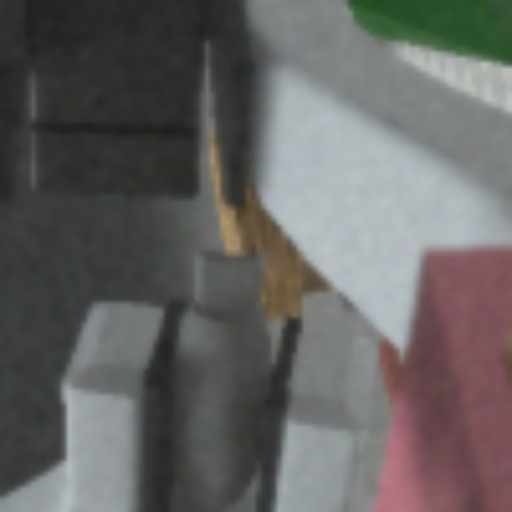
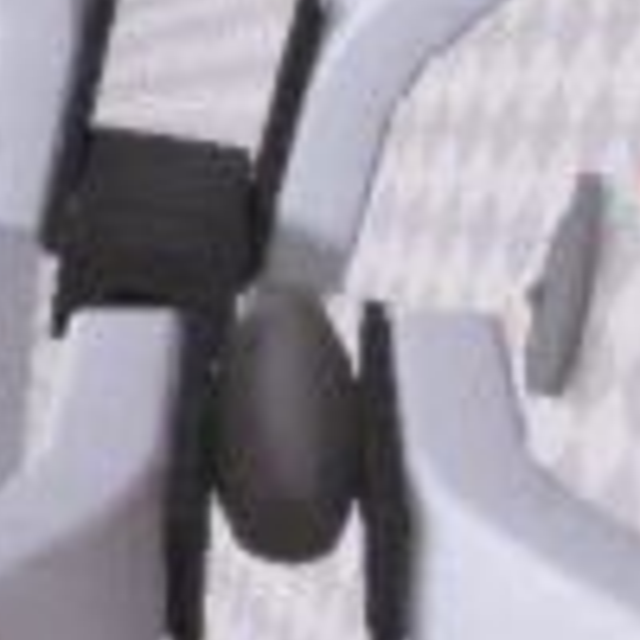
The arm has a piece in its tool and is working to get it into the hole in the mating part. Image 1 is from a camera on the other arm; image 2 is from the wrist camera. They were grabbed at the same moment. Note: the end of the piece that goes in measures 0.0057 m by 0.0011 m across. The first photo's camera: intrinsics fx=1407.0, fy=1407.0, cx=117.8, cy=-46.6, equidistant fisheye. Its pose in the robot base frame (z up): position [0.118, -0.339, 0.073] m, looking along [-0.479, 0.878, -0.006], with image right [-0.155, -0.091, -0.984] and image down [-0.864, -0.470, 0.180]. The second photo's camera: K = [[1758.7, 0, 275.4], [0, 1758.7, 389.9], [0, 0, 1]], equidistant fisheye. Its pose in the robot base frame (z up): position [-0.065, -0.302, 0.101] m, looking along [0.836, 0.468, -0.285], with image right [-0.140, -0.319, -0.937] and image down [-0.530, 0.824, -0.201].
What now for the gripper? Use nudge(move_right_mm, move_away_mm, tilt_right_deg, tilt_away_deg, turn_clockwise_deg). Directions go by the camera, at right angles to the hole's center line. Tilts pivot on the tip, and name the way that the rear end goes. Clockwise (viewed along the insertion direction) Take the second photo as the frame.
nudge(-9.9, 4.5, 0, 0, 0)
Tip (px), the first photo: [229, 256]
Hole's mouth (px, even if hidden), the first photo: [118, 168]
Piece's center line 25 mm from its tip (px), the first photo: [216, 455]
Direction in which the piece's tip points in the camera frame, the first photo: [0.00, -0.88, -0.47]
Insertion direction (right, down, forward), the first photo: [0.00, -0.88, -0.47]
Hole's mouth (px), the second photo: [145, 303]
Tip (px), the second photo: [286, 288]
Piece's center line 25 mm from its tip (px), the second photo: [285, 482]
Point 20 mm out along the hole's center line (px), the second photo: [122, 446]
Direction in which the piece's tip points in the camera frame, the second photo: [0.01, -0.49, 0.87]
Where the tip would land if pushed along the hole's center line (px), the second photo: [287, 259]
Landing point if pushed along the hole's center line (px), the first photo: [232, 211]
